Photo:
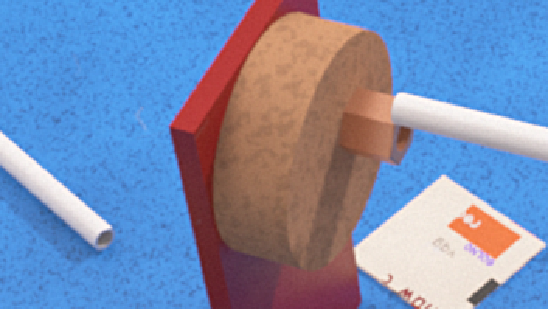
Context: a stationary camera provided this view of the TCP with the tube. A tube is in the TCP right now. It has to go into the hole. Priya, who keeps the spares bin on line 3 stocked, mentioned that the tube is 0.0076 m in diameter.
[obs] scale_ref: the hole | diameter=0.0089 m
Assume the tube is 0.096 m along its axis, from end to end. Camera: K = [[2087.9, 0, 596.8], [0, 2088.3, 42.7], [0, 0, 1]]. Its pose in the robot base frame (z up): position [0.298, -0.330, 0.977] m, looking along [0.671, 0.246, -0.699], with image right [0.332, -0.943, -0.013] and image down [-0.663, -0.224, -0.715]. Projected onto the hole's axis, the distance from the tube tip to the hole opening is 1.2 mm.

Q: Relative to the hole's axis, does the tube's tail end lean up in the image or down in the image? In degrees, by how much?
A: 0°
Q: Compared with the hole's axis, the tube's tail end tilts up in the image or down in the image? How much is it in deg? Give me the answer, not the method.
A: 0°
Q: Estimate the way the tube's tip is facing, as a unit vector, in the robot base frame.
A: [0.01, 1.00, -0.01]
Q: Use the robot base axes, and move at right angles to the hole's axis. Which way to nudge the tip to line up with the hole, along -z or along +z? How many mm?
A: 13.4 mm -z
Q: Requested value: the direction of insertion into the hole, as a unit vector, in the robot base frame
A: [0.00, 1.00, 0.00]
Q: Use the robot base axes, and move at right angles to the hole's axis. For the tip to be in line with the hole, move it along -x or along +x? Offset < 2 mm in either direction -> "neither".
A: +x
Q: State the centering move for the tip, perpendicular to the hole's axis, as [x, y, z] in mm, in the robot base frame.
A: [4.2, 0.0, -13.4]
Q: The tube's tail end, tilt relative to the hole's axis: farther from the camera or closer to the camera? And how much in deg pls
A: 1° closer
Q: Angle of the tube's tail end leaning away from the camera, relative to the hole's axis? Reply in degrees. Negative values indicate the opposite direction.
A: -1
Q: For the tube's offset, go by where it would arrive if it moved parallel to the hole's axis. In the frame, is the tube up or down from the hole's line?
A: It's up from the line in the frame.
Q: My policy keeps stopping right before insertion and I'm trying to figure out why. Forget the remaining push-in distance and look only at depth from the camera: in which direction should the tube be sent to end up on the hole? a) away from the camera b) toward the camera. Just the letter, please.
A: a
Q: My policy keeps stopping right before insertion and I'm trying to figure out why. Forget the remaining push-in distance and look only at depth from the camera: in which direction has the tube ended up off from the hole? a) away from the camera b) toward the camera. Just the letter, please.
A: b
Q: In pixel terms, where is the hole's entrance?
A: [404, 133]
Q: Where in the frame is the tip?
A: [397, 108]
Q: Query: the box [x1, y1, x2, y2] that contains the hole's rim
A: [396, 115, 411, 150]
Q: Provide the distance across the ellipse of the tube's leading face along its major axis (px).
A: 32
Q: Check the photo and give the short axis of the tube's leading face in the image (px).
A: 11
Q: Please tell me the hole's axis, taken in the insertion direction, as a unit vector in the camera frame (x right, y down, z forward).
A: [-0.94, -0.22, 0.25]
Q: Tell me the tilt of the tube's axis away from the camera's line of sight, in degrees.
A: 70
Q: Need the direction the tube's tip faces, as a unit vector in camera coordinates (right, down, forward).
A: [-0.94, -0.22, 0.26]
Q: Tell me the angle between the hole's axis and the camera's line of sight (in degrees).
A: 71
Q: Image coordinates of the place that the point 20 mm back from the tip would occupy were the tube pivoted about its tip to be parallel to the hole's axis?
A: [475, 127]
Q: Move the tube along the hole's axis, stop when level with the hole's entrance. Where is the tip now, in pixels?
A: [393, 107]
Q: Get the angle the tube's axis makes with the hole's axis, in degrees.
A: 1
